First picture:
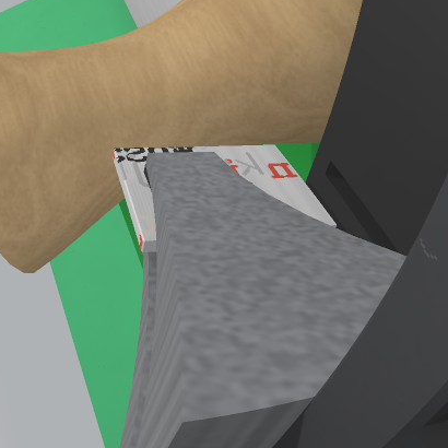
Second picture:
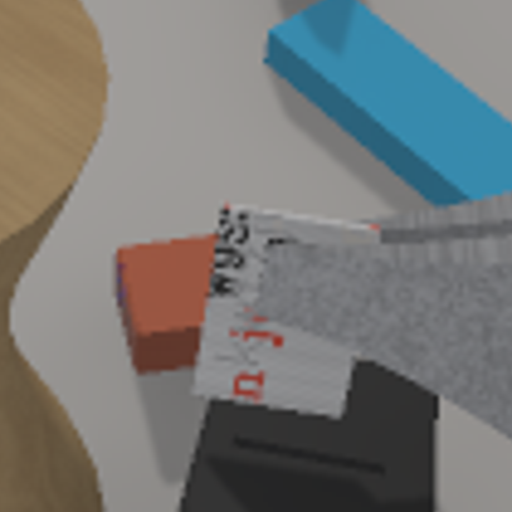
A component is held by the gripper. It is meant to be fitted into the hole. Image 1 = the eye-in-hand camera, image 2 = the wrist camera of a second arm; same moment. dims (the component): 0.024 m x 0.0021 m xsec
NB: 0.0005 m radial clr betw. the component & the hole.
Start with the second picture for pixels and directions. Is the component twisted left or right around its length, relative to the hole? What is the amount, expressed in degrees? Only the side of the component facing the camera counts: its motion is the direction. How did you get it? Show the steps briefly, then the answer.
Across its leading end, its midline runs from [192, 392] to [341, 415]
Matched to the hole, that would run from [193, 390] to [341, 417]
So it's rolled about 3° right
So: 3° right
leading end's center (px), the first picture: [302, 185]
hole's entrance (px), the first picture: [360, 211]
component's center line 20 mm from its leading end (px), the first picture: [198, 191]
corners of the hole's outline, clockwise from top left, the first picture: [330, 160], [402, 257], [392, 272], [324, 174]
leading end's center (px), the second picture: [266, 403]
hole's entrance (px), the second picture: [308, 455]
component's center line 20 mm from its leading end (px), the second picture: [287, 290]
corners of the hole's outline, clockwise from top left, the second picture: [233, 436], [385, 465], [384, 474], [231, 445]
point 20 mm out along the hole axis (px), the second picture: [331, 345]
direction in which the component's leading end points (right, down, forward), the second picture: [-0.10, 0.83, 0.55]
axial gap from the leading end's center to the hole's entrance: 8.1 mm
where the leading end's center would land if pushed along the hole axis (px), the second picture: [258, 447]
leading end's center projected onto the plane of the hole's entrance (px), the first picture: [338, 183]
